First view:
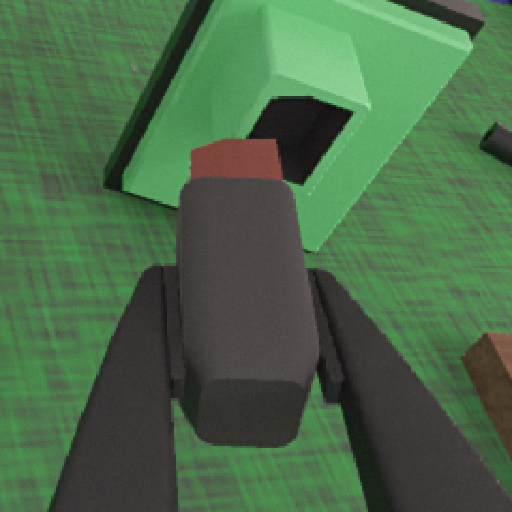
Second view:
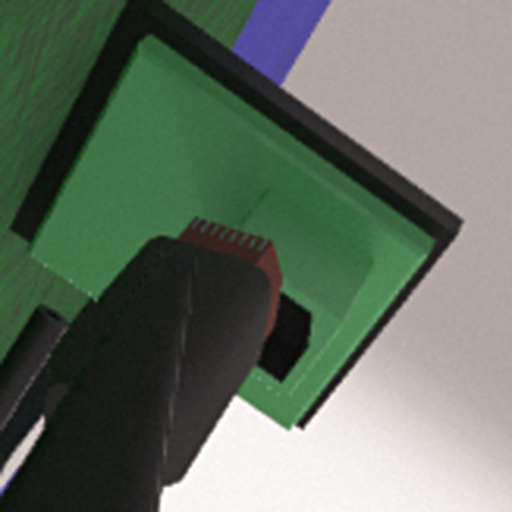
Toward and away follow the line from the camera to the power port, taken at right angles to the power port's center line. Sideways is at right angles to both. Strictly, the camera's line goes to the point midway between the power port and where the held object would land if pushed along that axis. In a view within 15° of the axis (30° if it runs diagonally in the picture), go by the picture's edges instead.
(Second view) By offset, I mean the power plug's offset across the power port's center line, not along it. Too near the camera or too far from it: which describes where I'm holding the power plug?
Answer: Too near the camera.
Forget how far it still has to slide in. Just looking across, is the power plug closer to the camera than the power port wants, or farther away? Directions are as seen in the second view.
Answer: closer
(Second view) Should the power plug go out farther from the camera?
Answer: Yes
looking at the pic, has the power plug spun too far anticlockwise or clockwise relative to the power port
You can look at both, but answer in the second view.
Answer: anticlockwise
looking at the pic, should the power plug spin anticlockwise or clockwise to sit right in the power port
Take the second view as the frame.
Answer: clockwise
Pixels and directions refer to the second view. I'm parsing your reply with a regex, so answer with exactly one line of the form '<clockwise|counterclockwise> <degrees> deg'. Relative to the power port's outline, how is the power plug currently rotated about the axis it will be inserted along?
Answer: counterclockwise 21 deg
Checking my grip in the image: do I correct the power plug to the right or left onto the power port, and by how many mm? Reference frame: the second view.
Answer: Right, 8.3 mm
